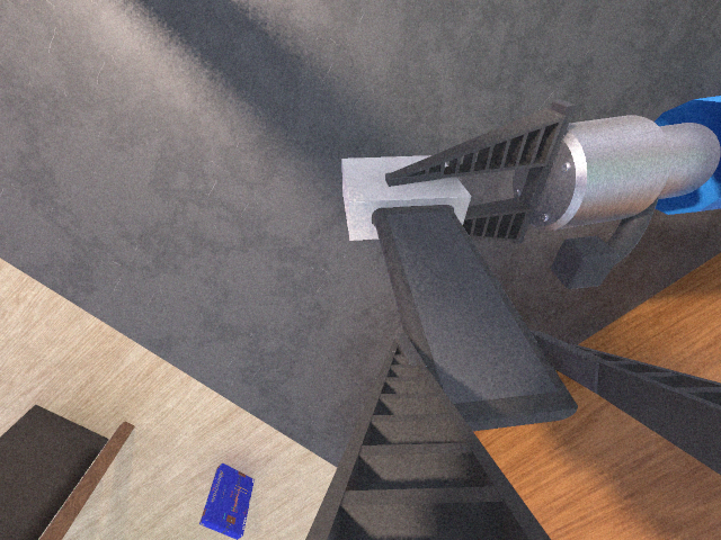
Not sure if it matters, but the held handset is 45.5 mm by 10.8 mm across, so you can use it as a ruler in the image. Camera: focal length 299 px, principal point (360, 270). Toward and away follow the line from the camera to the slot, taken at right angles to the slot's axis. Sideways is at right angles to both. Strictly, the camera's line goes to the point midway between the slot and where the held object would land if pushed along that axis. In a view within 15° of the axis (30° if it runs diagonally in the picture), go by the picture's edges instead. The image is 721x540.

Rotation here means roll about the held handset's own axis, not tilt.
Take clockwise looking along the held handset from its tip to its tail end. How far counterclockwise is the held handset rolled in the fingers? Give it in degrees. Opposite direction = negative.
0
